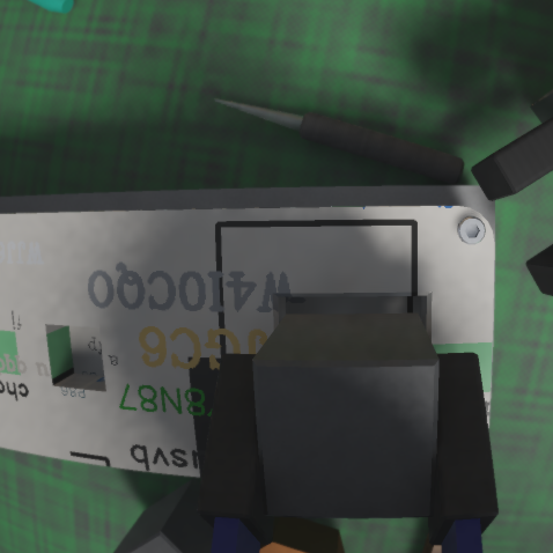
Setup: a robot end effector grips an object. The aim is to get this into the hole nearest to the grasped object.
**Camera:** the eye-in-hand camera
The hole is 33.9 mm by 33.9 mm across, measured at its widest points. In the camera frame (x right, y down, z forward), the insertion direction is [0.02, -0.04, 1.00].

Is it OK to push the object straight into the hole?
Yes. It's lined up and straight, so slide it straight in.
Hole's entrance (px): x=352, y=369
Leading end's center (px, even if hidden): x=353, y=375
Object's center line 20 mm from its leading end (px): x=350, y=407
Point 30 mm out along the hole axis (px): x=348, y=420
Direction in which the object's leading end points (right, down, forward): [0.02, -0.04, 1.00]
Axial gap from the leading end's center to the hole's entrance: 1.3 mm
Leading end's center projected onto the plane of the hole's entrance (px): x=353, y=373
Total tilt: 0°
